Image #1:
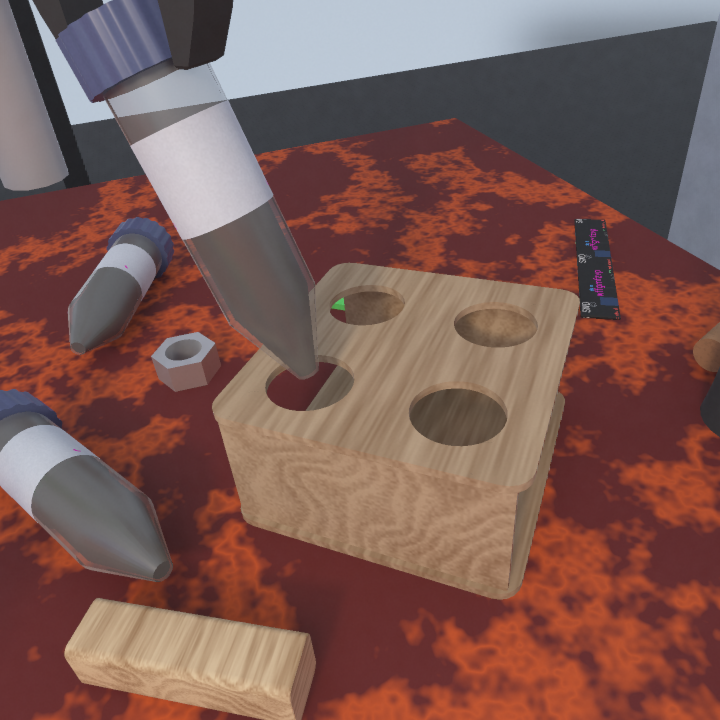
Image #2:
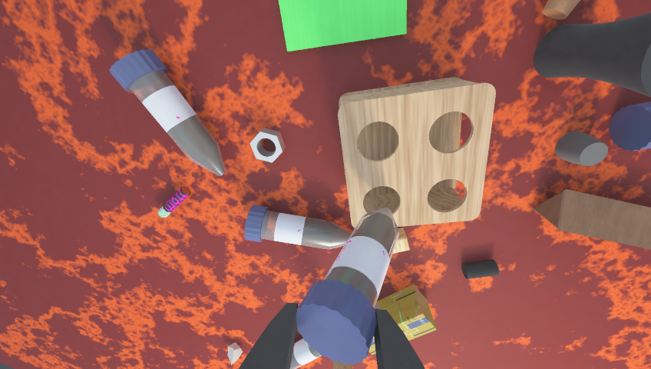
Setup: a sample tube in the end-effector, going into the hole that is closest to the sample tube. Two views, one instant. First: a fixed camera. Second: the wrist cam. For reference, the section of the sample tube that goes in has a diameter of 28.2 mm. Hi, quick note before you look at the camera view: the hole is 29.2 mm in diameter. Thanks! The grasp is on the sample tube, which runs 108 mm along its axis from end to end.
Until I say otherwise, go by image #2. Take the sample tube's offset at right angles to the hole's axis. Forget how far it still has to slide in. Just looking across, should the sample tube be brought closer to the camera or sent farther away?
closer

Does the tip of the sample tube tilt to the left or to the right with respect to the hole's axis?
right

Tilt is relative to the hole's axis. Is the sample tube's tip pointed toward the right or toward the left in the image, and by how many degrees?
Toward the right, 21°

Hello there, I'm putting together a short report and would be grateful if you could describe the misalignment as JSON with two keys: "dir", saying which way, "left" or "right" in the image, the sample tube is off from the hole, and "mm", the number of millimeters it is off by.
{"dir": "right", "mm": 2}

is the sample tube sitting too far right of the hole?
yes
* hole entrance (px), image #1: (309, 381)
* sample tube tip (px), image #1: (308, 373)
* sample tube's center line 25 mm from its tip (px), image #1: (272, 304)
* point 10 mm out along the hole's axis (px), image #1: (305, 356)
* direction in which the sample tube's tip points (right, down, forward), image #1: [0.39, 0.83, 0.39]
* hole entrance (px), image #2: (381, 202)
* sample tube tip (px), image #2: (386, 211)
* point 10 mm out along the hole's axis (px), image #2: (383, 209)
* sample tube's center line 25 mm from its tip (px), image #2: (378, 229)
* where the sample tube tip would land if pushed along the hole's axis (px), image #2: (385, 206)
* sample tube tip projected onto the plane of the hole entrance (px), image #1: (311, 390)

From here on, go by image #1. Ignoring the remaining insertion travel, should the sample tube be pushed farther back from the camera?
Yes.

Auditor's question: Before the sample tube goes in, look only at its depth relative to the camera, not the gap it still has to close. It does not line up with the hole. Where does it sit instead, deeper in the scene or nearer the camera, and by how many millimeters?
Nearer the camera, 5 mm
